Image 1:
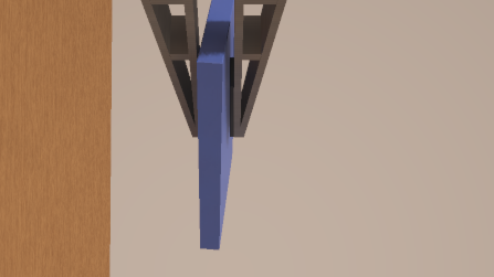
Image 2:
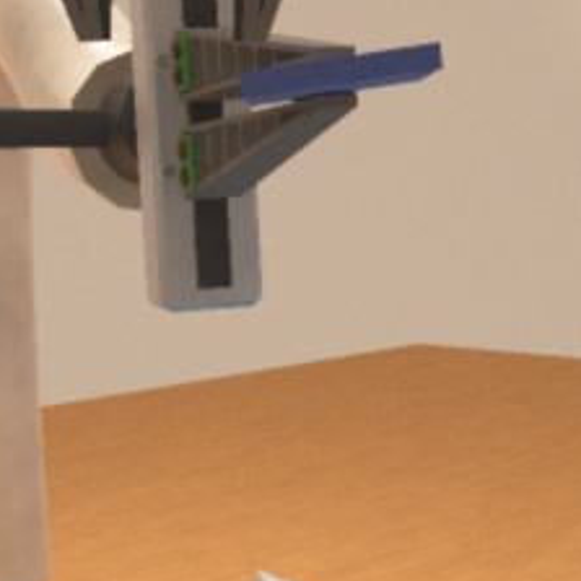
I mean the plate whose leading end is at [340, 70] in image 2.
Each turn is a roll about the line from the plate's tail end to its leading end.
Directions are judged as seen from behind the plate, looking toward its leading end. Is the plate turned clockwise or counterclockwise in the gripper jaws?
Clockwise
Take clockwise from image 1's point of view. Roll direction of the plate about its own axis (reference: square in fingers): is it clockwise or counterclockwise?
Clockwise
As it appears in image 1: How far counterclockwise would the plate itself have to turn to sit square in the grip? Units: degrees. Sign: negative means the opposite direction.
5
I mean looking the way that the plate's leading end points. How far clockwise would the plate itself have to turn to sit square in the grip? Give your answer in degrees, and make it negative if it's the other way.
-5
